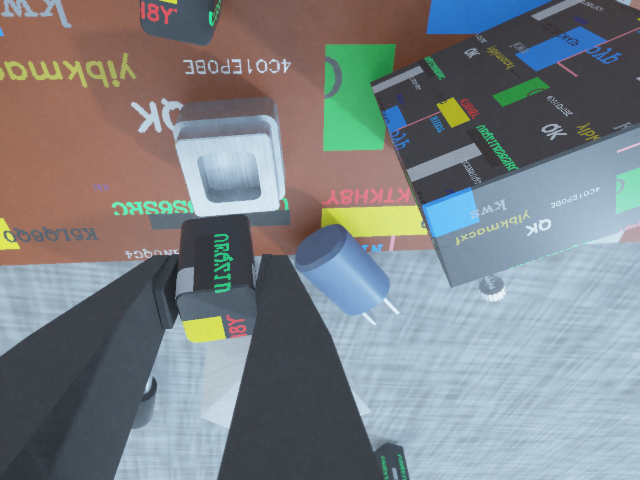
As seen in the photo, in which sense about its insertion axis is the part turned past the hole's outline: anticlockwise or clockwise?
clockwise

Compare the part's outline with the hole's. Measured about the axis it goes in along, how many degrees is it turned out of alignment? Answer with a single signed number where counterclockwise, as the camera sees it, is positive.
-3 degrees

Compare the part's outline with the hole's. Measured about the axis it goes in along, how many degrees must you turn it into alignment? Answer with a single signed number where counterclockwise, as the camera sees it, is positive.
+3 degrees

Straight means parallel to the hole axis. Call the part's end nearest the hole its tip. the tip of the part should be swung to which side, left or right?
right

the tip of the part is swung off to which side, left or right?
left
